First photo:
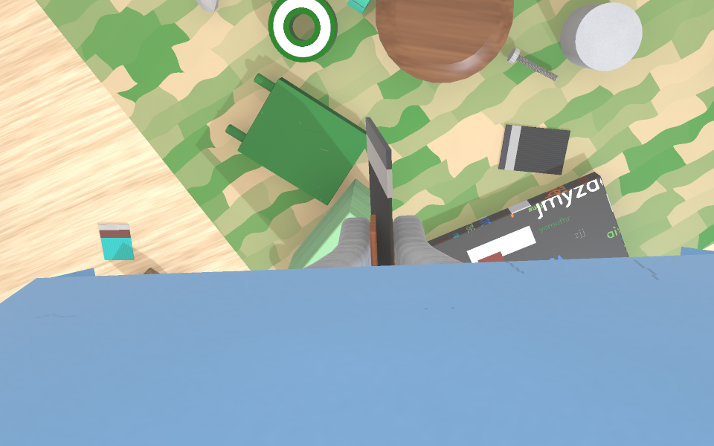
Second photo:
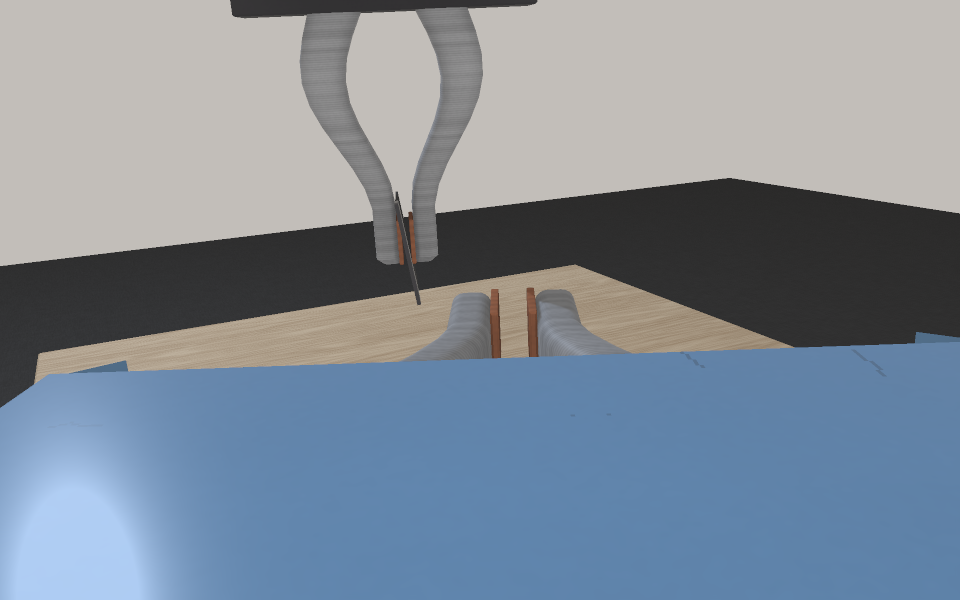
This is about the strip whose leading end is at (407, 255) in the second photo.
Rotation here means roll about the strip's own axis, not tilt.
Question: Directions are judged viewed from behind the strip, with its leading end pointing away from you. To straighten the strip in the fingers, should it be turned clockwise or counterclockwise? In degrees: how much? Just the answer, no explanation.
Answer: Counterclockwise, 8°
